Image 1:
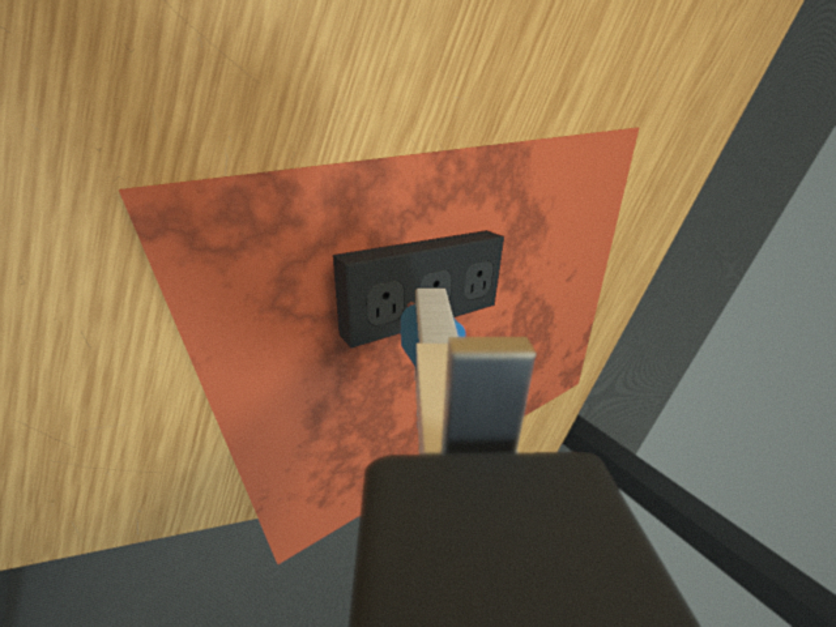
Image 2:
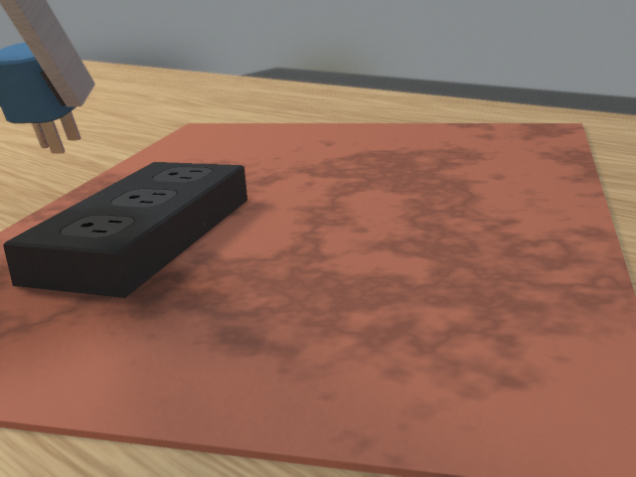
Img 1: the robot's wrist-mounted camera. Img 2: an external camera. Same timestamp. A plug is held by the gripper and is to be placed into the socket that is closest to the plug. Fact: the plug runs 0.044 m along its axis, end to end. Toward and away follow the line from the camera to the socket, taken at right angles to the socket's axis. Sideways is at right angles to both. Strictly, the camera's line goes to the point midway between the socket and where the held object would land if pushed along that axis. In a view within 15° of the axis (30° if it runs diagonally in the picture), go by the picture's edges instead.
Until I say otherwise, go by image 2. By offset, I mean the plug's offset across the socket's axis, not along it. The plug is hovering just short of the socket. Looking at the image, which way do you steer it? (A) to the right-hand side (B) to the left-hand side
A
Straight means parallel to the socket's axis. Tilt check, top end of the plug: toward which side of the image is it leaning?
Left
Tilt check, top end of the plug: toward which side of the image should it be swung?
Right
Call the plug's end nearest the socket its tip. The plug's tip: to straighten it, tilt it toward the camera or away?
Toward, by 8.0°.
